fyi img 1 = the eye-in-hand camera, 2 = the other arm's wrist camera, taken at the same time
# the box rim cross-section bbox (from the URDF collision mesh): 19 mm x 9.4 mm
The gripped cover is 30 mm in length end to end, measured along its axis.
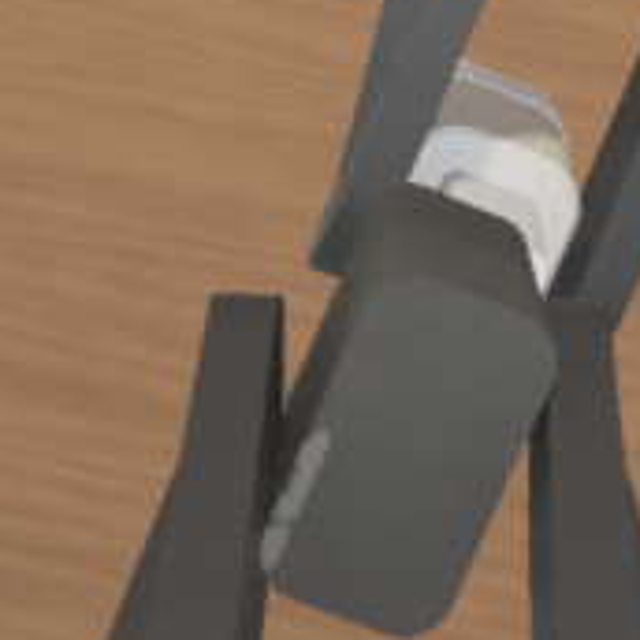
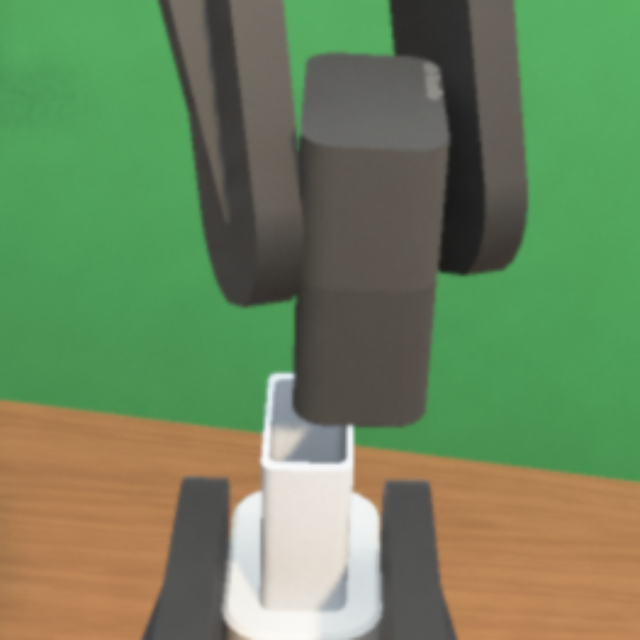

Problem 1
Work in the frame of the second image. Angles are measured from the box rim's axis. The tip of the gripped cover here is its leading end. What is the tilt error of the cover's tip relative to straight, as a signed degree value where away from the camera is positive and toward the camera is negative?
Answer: +3°
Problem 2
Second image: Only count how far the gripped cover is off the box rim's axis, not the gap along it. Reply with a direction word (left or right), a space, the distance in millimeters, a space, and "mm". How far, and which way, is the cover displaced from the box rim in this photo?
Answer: right 5.0 mm
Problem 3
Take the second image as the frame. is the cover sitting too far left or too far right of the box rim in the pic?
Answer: too far right
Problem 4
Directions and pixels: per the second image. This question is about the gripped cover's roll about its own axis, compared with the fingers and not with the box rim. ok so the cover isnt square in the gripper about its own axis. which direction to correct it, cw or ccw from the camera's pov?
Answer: ccw
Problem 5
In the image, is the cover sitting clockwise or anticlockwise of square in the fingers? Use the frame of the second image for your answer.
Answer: clockwise
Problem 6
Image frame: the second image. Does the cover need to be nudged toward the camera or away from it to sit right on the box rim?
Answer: Away from it
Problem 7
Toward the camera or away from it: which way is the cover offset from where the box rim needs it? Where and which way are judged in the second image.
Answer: Toward
